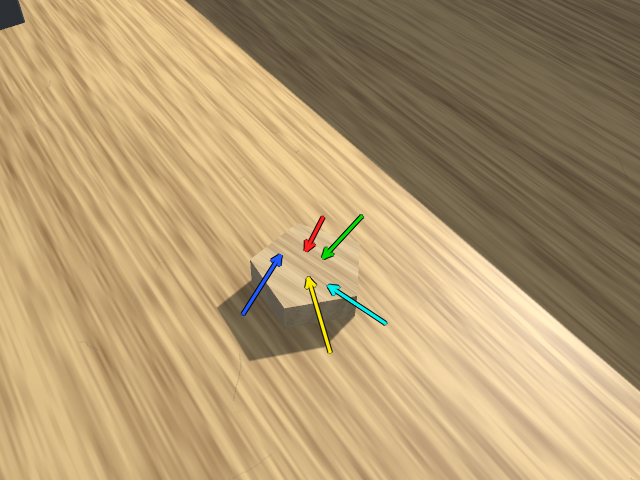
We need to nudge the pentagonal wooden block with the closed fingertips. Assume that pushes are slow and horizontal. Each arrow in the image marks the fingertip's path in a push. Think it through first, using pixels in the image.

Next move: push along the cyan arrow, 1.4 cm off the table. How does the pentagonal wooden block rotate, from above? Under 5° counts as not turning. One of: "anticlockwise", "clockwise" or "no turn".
Center of mass: [309, 274]
Path: [385, 323] to [329, 286]
Looking along the push, its line passes 0.1 cm left of the center of mass.
That leaves almost no lever to turn it.
Answer: no turn
